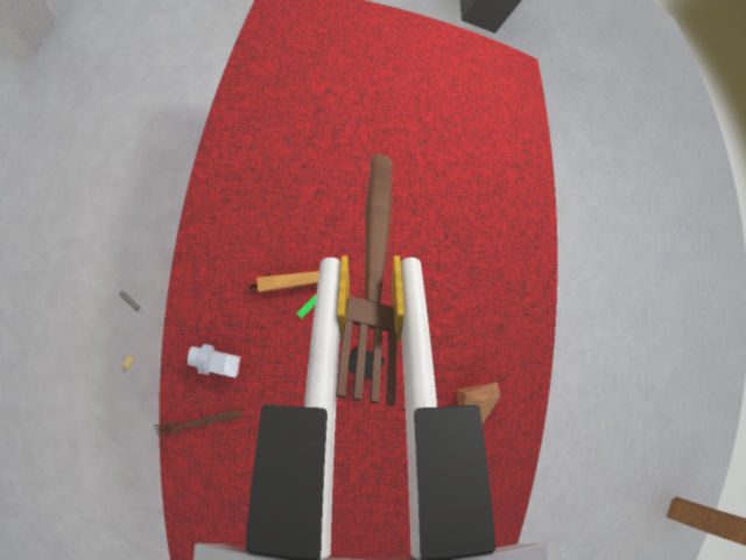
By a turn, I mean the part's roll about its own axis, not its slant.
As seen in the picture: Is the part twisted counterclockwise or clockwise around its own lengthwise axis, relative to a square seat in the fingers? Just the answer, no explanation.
Clockwise
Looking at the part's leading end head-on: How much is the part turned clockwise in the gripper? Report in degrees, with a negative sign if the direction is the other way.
-18
